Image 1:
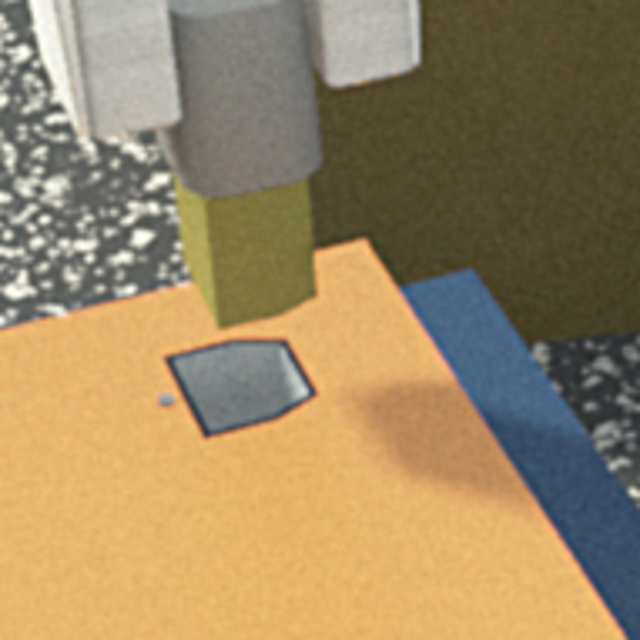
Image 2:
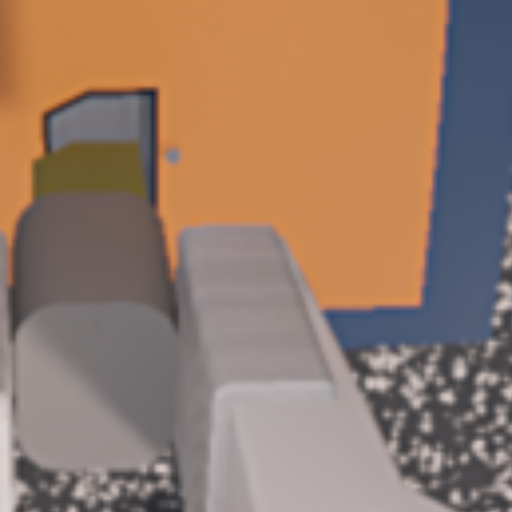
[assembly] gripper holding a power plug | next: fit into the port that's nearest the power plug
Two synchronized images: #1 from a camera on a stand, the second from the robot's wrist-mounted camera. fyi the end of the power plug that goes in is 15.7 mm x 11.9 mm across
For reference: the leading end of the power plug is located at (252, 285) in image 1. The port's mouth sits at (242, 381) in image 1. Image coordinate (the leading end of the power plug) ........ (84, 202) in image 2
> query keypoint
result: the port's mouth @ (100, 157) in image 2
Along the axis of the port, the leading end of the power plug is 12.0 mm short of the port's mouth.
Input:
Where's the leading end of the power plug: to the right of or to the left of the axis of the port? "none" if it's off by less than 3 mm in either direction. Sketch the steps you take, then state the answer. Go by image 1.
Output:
Tip at (252, 285), port at (242, 381)
Gap along the axis ≈ 12.0 mm
Pushed straight in, it lands at (263, 374)
Its miss has a component of 21.4 px to the right
Scale that way ≈ 8.97 px/mm
Offset = 21.4 / 8.97 = 2.4 mm
Final answer: none
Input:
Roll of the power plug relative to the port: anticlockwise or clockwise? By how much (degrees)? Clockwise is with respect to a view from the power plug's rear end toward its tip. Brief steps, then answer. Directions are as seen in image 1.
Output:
Across its tip, its midline runs from (200, 296) to (304, 273)
Matched to the port, that would run from (200, 297) to (304, 272)
So it's rolled about 1° clockwise
Final answer: Clockwise, 1 degree
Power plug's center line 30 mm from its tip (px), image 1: (227, 46)
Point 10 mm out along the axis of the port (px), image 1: (233, 307)
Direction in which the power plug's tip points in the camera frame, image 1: [0.05, 0.89, 0.45]
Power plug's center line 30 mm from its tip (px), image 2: (93, 339)
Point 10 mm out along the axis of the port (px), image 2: (105, 191)
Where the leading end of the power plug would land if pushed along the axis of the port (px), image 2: (80, 161)
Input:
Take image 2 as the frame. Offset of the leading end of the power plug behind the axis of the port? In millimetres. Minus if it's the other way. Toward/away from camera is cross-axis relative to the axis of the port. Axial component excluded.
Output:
0.1
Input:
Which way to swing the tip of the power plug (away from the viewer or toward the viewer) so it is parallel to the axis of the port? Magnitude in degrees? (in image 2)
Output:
Away, 1 degree
